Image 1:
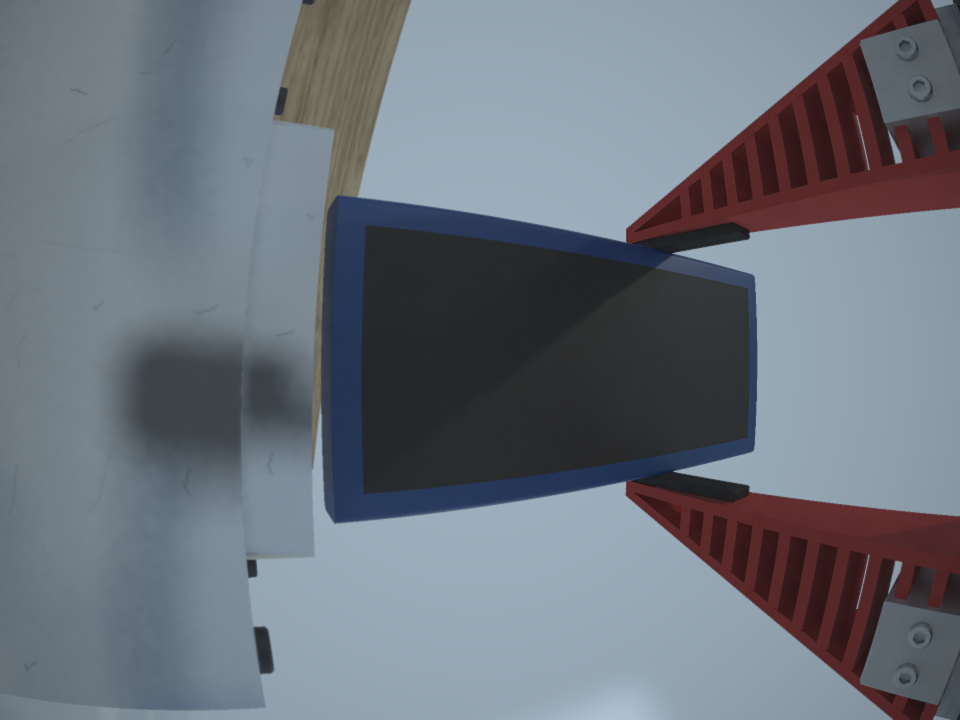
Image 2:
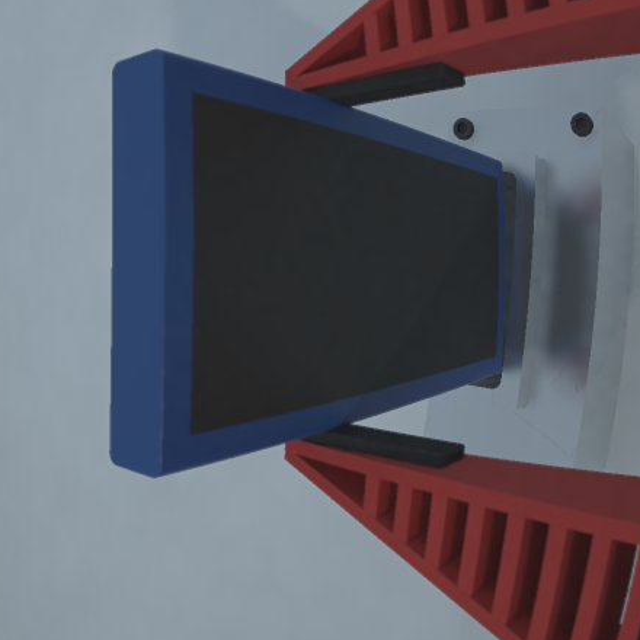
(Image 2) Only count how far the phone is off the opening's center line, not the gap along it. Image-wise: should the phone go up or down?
Down
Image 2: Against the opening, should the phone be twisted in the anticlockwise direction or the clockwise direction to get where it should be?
clockwise
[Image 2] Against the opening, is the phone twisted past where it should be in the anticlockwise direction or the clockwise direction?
anticlockwise
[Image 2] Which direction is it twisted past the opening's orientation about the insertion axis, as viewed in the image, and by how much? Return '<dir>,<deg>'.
counterclockwise,3
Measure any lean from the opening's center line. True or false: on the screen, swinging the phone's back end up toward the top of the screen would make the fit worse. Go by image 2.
False
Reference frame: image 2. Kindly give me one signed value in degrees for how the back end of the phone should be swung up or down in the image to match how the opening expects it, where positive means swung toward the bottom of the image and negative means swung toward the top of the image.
-2°
